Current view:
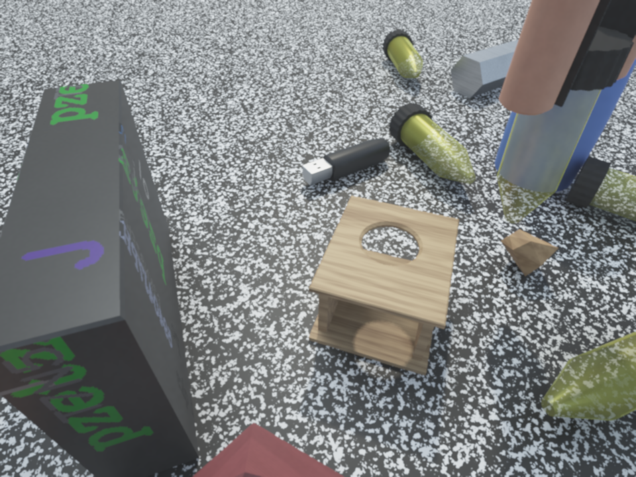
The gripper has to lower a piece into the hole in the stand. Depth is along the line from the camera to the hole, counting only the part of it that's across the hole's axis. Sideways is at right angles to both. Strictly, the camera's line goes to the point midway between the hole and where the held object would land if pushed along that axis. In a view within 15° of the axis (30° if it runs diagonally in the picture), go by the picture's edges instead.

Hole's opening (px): [390, 242]
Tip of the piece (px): [511, 219]
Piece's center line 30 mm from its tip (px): [542, 139]
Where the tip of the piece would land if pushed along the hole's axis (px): [510, 222]
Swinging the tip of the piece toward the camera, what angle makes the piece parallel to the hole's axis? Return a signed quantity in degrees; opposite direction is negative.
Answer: 0
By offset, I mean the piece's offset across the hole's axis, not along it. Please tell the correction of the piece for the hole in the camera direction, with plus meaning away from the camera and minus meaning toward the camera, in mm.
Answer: -27.4 mm
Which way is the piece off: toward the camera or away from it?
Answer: Away from the camera, 27.4 mm.
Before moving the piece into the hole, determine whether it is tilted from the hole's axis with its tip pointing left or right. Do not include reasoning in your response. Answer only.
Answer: Right
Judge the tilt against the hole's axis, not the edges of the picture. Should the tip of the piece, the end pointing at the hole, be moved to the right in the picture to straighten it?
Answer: No
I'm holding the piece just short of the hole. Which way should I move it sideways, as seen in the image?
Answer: Left.
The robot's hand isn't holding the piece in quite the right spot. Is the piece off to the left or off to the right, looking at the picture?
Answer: It's off to the right.
